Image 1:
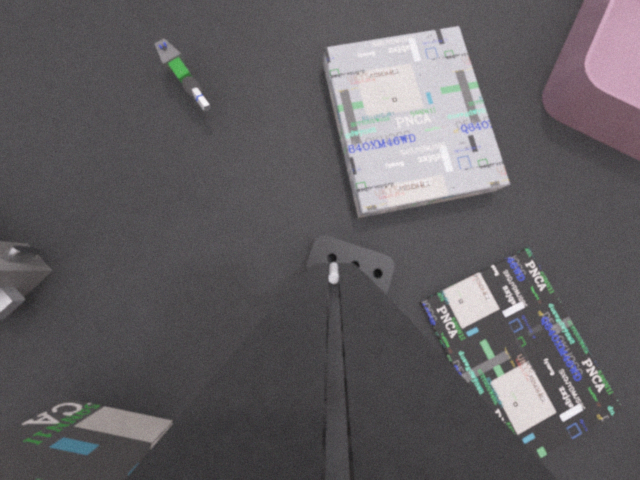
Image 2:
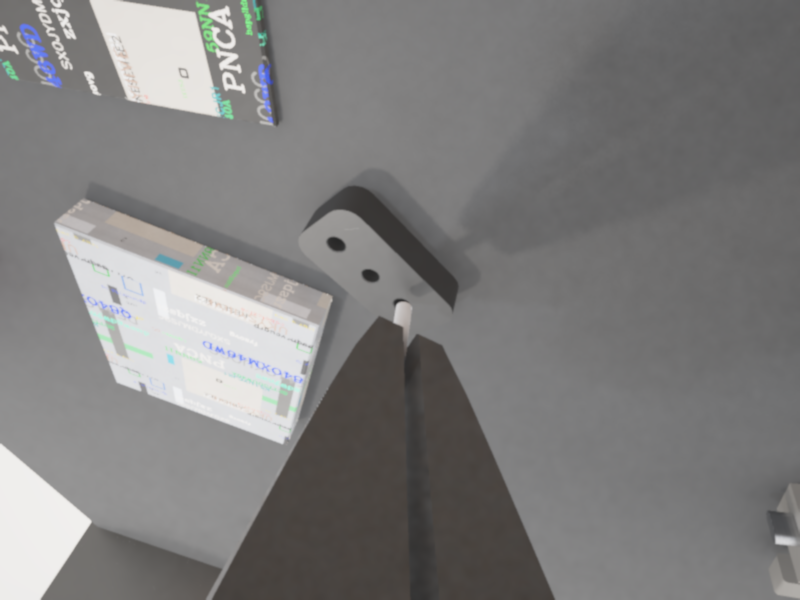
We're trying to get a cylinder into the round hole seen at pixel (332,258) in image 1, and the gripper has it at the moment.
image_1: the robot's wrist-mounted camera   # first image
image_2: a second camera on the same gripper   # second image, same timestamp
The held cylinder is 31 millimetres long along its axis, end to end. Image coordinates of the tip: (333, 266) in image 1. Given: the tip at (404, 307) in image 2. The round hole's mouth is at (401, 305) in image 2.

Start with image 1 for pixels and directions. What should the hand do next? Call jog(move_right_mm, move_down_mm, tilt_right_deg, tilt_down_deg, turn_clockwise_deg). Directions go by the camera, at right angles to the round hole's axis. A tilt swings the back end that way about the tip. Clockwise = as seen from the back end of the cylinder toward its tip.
jog(-0.5, -4.7, 4, -10, 0)
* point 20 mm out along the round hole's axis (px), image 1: (334, 255)
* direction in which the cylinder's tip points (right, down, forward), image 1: [0.04, -0.03, 1.00]
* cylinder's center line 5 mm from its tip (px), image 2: (402, 319)
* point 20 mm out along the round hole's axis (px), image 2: (383, 359)
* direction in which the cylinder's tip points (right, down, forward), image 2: [0.11, -0.64, 0.76]
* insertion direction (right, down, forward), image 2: [0.24, -0.71, 0.66]
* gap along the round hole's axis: 4.4 mm
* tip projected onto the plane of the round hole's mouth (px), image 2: (407, 296)
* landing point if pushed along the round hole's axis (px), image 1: (333, 266)
